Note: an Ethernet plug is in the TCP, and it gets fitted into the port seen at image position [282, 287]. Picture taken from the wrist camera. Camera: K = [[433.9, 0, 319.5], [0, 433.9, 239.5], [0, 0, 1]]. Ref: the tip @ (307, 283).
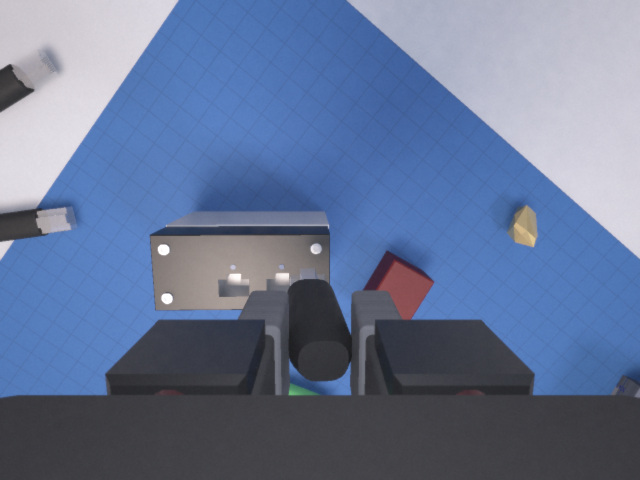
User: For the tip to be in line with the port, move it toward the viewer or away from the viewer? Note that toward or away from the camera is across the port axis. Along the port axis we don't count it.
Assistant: away
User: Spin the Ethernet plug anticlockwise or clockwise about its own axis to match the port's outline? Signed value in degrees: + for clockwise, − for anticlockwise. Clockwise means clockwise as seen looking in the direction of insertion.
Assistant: 0
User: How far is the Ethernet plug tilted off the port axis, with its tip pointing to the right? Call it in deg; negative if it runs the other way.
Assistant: -3
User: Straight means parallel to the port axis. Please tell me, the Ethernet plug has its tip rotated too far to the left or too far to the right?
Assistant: Too far to the left.
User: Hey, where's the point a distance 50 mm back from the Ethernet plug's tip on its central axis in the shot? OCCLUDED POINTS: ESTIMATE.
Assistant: (320, 347)
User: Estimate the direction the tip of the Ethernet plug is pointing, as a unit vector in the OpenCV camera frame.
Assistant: [-0.09, -0.19, 0.98]
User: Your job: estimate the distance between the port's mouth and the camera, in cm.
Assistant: 17.2 cm
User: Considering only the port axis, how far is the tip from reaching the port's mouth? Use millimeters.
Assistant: 22.7 mm
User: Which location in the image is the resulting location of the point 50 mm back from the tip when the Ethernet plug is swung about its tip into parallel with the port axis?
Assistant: (307, 347)
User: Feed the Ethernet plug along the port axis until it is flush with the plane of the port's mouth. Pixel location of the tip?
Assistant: (307, 267)
